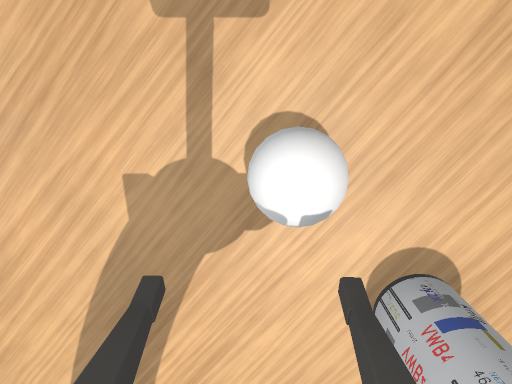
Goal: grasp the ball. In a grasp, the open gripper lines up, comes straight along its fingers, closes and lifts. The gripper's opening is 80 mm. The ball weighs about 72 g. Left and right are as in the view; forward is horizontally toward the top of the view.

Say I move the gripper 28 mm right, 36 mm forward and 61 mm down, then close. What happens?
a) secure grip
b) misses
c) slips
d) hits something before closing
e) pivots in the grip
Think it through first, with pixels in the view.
Open fingertips: (234, 179) and (367, 179)
Their height above the table: 35 mm
Way in: clear.
The fingers overlap it by 26 mm from their tips.
Width at the pads: 60 mm
Once gripped, the pads press on it about 10° from head-on.
Weight: about 72 g
Center of mass: (297, 177)
The pads can hold that.
Answer: a

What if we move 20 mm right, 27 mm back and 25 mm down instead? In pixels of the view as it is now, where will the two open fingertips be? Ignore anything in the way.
(217, 305) and (363, 307)

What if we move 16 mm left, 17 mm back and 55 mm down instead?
(166, 263) and (293, 264)
